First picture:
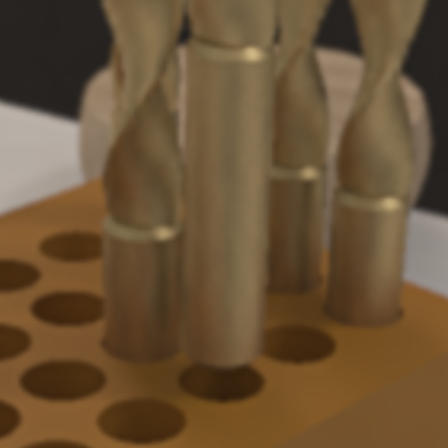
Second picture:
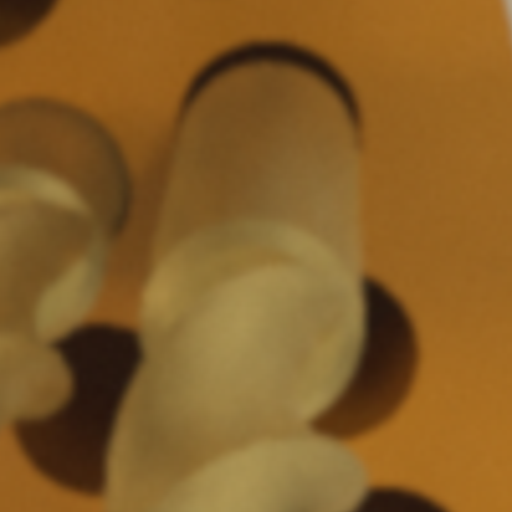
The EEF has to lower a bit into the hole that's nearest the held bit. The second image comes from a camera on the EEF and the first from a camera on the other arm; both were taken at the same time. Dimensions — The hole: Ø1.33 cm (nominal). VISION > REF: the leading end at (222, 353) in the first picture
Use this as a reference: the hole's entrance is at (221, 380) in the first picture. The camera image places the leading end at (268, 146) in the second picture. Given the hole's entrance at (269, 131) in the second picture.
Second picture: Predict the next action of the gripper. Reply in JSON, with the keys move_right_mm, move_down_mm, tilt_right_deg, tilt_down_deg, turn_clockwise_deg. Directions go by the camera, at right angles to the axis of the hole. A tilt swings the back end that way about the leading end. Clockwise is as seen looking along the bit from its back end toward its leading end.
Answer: {"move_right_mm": 0.0, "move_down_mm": -0.1, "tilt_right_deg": 0, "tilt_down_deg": 0, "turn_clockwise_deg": 0}
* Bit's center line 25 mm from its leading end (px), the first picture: (226, 201)
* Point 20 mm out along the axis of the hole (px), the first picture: (225, 262)
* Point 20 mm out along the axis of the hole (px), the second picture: (262, 194)
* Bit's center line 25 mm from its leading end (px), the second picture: (260, 230)
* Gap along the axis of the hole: 4.8 mm
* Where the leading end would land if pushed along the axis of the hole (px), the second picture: (269, 132)
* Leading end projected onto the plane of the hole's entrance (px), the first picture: (221, 380)

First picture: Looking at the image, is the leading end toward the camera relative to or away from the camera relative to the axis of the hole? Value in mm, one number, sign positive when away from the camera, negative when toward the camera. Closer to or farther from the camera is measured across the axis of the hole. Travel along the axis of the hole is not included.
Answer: 0.0

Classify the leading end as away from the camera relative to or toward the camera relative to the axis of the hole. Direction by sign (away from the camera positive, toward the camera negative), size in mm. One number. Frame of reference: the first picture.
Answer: 0.0
